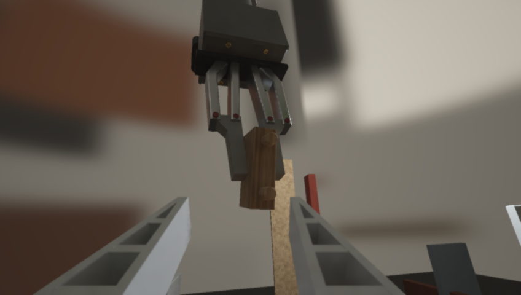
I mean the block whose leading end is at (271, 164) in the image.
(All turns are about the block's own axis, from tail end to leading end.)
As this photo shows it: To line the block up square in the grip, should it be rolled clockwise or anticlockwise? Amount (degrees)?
4 degrees anticlockwise

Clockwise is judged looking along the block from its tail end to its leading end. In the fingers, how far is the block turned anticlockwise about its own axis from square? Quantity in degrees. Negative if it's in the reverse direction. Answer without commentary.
4

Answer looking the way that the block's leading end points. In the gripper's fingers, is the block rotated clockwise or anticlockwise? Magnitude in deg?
4 degrees anticlockwise

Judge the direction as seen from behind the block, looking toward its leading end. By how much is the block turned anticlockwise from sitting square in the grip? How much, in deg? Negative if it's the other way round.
4
